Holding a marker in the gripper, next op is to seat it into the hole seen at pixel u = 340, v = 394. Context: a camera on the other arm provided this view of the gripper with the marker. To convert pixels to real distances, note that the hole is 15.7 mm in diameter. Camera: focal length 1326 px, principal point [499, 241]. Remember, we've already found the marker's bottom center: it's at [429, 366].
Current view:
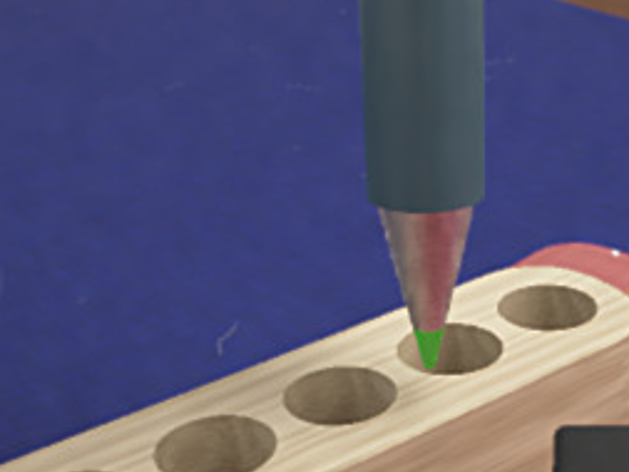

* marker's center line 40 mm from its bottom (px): [422, 74]
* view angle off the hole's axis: 59 deg
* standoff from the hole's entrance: 5 mm
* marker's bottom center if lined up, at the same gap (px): [338, 362]
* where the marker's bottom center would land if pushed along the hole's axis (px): [430, 398]
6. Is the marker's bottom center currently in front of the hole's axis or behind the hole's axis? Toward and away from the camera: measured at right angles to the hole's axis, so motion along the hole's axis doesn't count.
in front
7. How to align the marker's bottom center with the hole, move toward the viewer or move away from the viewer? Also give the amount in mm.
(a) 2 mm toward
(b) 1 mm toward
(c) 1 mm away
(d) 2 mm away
d
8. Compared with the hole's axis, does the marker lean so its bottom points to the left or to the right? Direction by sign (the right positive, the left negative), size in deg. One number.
-1
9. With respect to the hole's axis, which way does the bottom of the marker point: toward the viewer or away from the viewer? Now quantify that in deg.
toward, 4 deg
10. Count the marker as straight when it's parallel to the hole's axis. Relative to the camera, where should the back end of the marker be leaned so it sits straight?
Toward the camera
